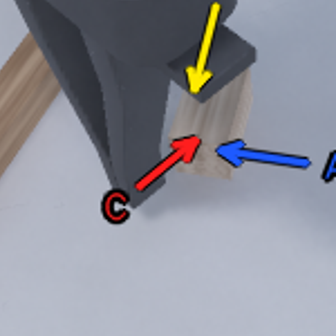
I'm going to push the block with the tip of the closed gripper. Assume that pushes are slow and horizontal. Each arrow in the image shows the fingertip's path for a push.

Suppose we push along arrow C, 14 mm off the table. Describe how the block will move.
It slides along with almost no turn.
